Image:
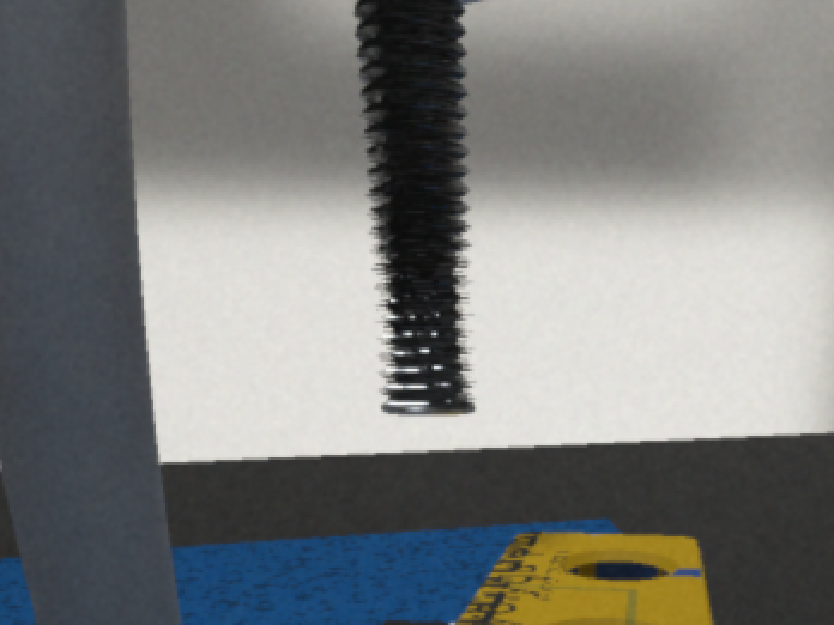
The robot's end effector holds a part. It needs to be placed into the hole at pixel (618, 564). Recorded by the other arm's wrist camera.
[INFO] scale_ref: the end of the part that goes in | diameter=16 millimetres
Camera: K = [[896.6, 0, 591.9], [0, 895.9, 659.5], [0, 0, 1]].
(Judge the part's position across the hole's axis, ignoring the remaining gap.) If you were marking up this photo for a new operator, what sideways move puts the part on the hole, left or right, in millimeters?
Right, 31 mm
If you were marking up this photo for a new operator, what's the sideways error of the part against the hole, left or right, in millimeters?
Left, 31 mm
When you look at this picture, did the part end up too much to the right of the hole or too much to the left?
left
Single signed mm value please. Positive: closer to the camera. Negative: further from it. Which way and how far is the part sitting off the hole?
-5
